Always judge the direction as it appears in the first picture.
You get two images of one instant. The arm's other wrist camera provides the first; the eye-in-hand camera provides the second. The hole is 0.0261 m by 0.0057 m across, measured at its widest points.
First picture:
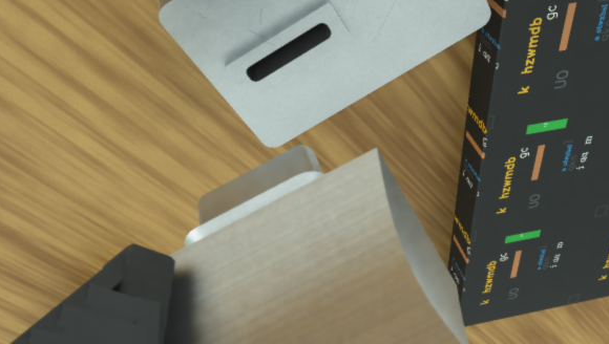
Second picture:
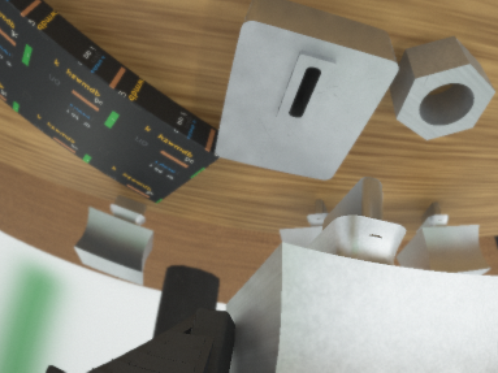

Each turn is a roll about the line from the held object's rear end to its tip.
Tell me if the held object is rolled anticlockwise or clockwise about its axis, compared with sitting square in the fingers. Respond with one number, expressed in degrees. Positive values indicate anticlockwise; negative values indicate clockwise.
-25
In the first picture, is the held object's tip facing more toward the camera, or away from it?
away
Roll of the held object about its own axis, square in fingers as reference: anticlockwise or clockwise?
clockwise
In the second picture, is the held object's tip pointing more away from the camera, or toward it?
away
